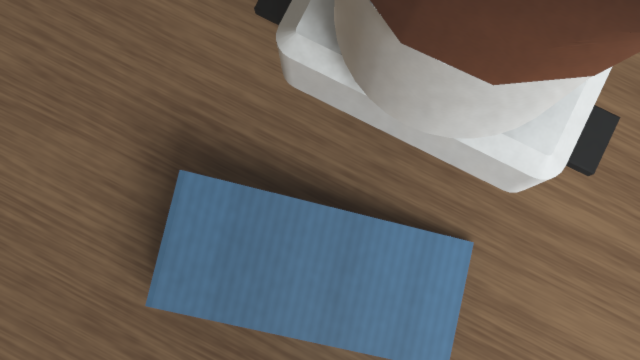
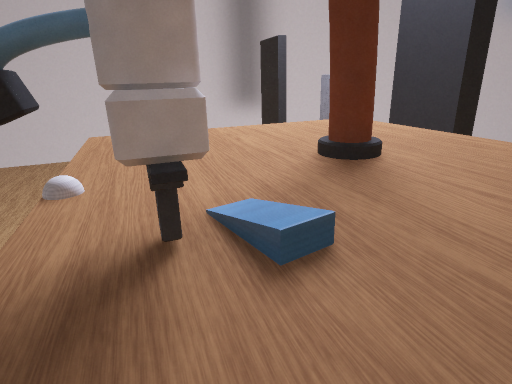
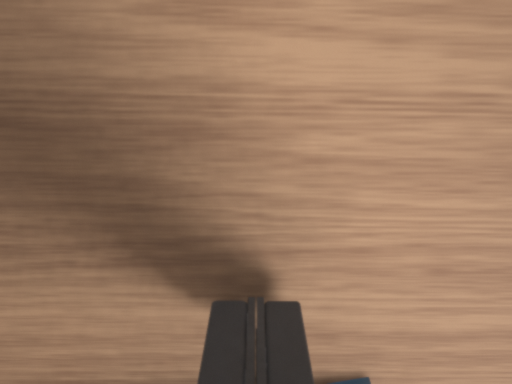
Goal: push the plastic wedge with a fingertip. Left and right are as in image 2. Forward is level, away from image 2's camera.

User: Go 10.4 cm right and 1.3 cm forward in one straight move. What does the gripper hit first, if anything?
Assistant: The plastic wedge
